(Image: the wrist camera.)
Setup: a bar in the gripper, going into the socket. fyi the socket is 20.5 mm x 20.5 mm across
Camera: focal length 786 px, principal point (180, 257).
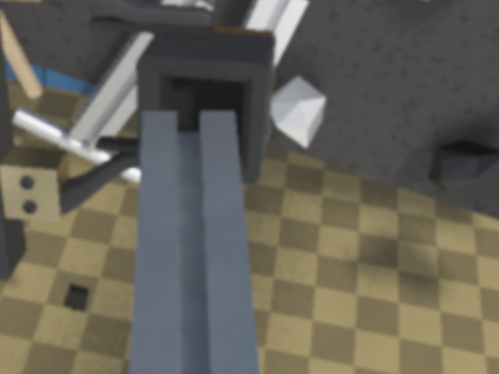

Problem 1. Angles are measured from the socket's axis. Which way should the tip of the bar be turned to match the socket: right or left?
Right
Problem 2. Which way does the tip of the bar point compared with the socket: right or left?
Left
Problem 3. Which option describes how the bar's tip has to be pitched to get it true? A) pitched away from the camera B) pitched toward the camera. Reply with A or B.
A
